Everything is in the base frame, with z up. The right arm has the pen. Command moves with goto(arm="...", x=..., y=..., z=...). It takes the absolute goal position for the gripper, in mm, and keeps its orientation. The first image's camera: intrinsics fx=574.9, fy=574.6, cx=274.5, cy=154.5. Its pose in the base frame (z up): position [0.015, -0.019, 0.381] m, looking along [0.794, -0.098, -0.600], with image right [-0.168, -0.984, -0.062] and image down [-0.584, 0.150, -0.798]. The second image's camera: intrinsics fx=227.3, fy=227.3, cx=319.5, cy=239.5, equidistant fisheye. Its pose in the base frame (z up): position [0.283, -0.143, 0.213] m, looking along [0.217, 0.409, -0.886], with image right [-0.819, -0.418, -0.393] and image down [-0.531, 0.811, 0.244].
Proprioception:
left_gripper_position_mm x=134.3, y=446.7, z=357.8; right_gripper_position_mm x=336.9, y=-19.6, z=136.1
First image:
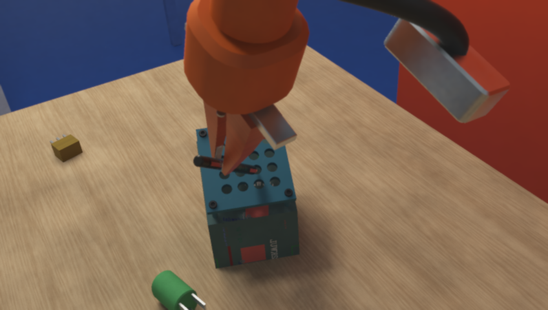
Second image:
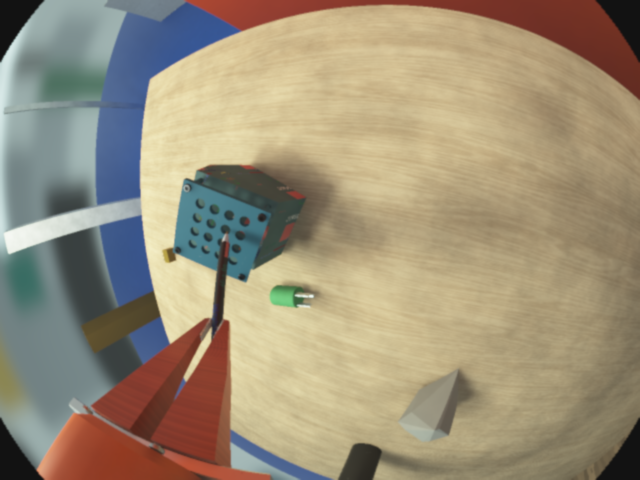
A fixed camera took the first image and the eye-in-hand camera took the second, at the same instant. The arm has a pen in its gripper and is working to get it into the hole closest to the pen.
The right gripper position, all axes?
x=336.9, y=-19.6, z=136.1
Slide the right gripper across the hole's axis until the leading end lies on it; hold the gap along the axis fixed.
goto(arm="right", x=339.0, y=-19.3, z=137.2)
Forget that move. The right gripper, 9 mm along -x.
goto(arm="right", x=327.9, y=-19.6, z=136.1)
